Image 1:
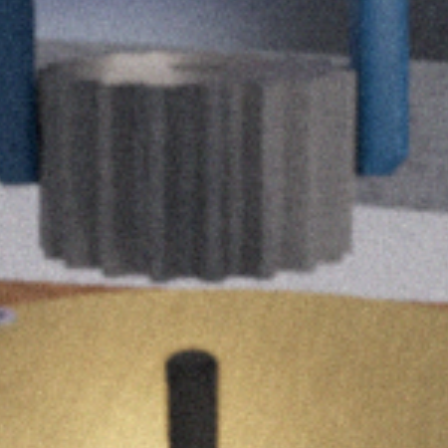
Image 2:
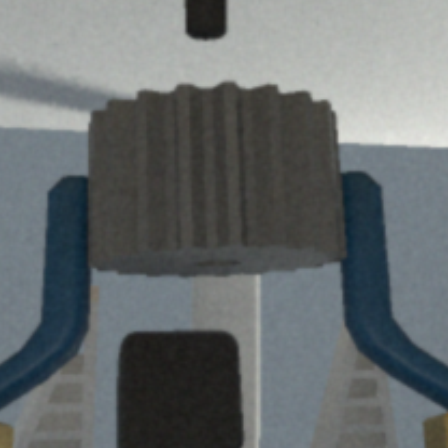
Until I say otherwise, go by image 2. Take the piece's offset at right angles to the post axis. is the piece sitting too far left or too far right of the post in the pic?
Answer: too far right

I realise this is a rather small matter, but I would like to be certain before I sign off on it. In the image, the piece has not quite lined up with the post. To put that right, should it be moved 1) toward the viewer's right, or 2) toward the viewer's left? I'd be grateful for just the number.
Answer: 2

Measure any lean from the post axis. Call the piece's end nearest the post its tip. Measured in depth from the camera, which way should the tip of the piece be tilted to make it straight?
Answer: Toward the camera

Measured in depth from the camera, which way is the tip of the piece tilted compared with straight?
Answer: Away from the camera

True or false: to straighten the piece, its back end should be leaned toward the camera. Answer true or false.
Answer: false
